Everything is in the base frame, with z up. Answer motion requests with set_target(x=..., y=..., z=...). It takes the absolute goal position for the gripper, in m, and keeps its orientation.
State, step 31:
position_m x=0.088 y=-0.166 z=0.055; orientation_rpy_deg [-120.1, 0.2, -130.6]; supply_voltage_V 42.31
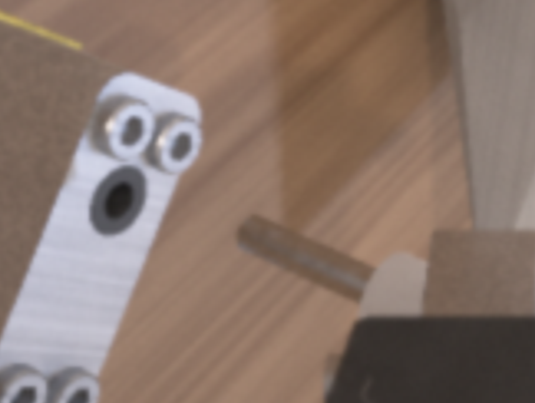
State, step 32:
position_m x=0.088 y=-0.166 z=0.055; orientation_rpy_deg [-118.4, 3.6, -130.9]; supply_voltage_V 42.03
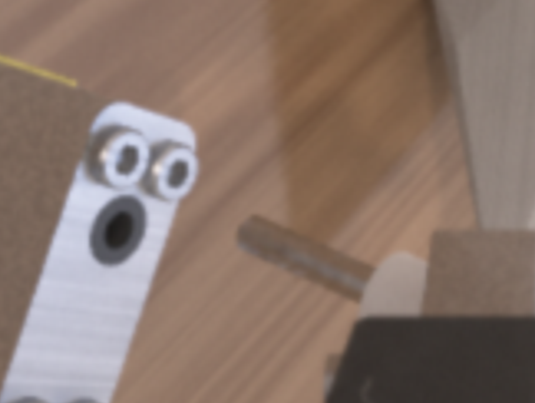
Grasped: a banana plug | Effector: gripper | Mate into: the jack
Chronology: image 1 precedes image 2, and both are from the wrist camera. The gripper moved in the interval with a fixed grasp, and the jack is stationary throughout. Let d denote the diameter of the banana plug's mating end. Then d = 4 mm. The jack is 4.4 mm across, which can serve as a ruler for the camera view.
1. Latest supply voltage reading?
42.03 V

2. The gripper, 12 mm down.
set_target(x=0.088, y=-0.166, z=0.043)
